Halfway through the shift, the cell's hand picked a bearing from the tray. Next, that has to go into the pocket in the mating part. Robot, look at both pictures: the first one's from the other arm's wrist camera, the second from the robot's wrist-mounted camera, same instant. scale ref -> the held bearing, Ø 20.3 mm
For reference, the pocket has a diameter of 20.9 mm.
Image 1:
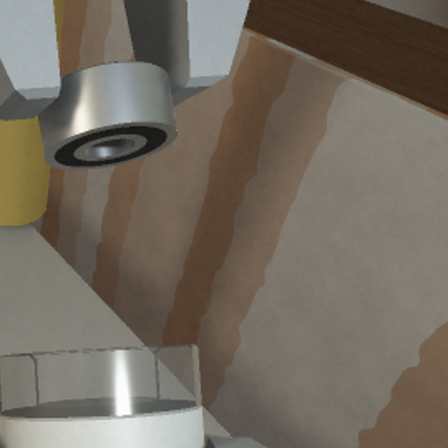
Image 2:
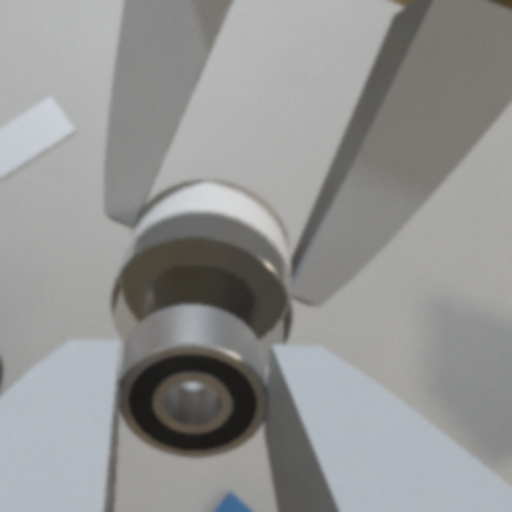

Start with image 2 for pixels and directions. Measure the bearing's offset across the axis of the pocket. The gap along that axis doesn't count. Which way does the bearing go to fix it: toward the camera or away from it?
Away from the camera, 14 mm.

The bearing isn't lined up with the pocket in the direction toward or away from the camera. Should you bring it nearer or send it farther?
Farther

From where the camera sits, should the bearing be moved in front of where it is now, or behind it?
behind

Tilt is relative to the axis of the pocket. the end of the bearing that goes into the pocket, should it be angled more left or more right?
right

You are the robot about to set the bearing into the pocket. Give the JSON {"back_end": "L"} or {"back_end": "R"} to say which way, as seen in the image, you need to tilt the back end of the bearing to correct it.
{"back_end": "L"}
